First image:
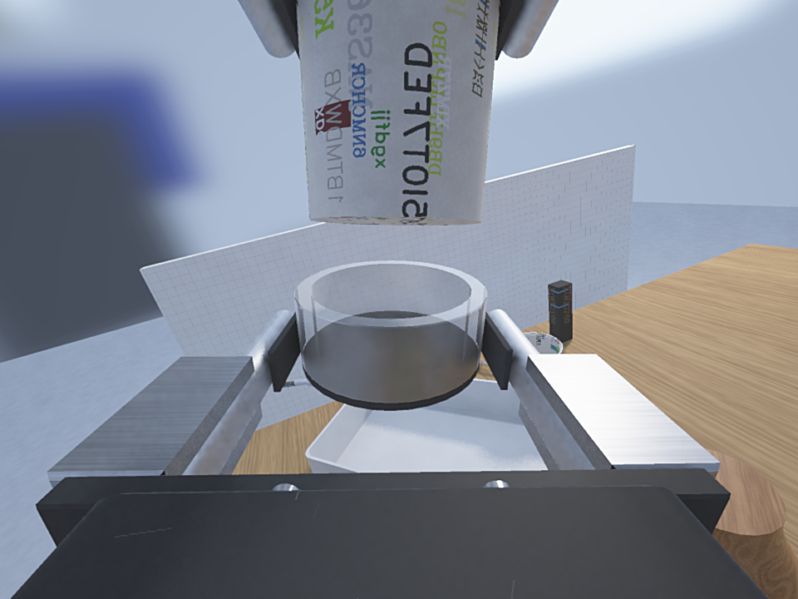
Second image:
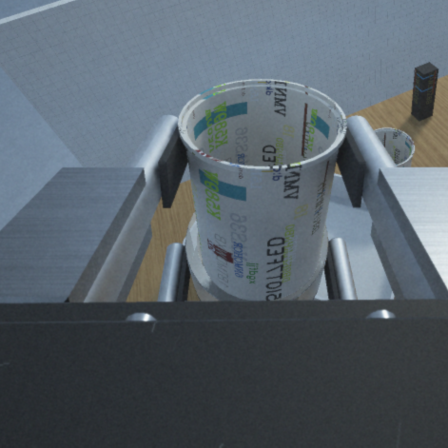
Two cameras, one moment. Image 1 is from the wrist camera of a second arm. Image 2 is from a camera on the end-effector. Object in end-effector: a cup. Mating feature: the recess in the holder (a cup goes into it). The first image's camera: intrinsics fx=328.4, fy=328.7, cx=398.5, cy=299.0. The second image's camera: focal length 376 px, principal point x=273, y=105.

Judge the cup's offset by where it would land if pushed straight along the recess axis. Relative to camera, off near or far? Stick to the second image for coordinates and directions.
Near
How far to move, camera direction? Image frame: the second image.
21.4 mm away from the camera.
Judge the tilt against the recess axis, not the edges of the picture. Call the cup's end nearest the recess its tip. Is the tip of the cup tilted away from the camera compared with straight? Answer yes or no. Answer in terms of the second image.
no
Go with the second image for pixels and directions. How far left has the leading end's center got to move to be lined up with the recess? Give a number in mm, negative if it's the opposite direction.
1.8
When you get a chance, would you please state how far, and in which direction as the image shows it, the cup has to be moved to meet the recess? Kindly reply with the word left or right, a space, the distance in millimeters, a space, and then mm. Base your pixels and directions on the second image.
left 1.8 mm
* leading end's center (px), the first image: x=395, y=222
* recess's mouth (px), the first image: x=391, y=285
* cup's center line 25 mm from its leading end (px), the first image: x=396, y=133
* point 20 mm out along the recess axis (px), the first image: x=391, y=234
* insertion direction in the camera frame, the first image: [-0.01, 0.93, 0.37]
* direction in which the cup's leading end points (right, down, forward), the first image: [-0.01, 0.98, 0.18]
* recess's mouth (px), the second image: x=257, y=233
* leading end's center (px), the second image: x=261, y=245
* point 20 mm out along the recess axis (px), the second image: x=257, y=212
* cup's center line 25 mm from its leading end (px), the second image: x=261, y=202
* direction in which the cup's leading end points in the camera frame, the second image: [-0.03, 0.87, 0.50]
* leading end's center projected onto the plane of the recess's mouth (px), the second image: x=261, y=274
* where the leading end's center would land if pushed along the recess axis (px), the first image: x=395, y=306
